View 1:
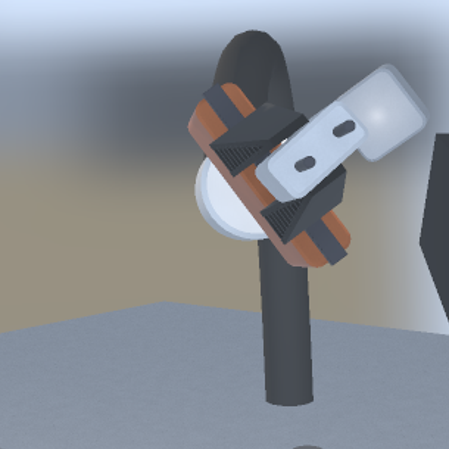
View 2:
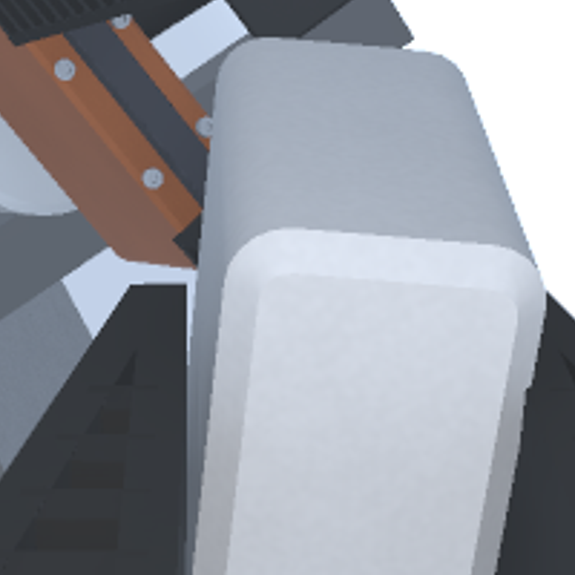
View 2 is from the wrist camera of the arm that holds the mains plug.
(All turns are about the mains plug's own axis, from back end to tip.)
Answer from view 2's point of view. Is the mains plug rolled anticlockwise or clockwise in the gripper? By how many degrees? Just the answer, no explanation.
clockwise, 5.2°
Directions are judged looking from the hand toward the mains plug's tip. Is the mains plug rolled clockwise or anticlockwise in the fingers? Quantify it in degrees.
clockwise, 5.2°
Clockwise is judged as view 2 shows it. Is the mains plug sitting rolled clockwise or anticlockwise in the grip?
clockwise
